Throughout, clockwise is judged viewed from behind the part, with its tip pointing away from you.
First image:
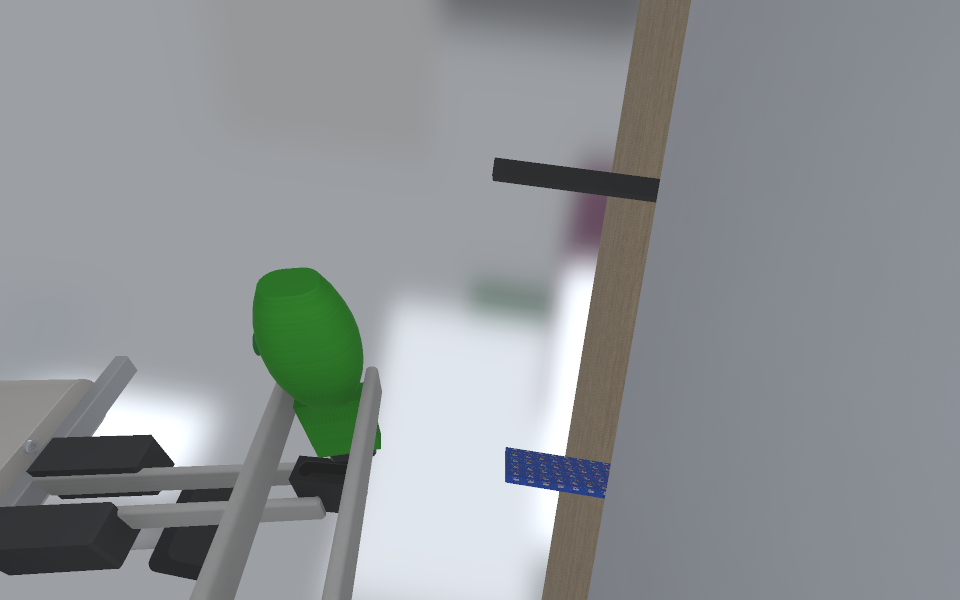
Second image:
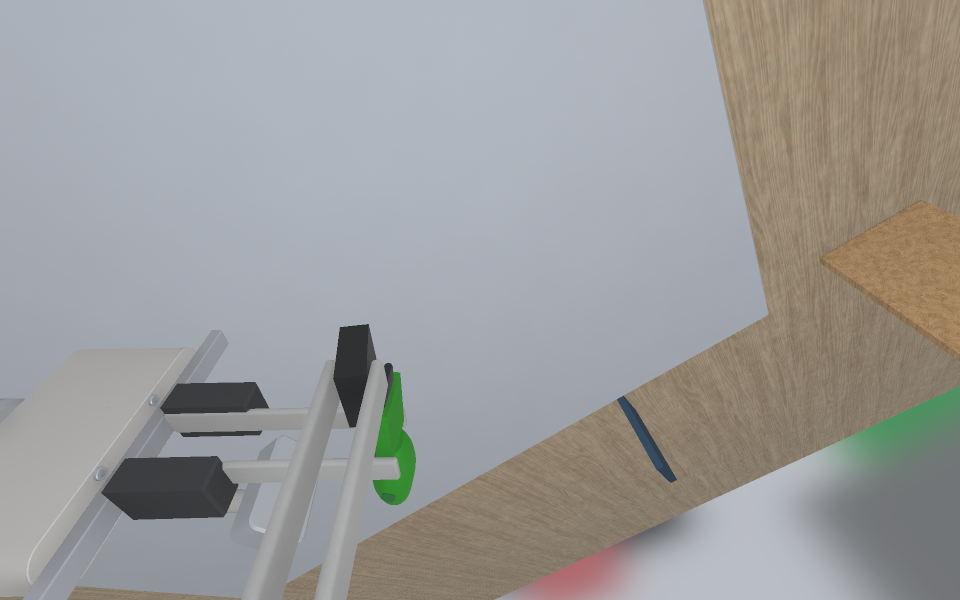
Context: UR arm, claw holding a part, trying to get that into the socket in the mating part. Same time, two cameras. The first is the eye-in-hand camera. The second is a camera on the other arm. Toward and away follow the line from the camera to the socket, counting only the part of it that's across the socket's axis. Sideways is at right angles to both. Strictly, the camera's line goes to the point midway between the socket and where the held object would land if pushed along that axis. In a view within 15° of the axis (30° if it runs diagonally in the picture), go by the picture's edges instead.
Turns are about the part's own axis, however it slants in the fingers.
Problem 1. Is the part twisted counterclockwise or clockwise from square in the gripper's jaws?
counterclockwise
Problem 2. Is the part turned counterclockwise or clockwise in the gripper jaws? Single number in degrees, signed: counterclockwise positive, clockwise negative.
6
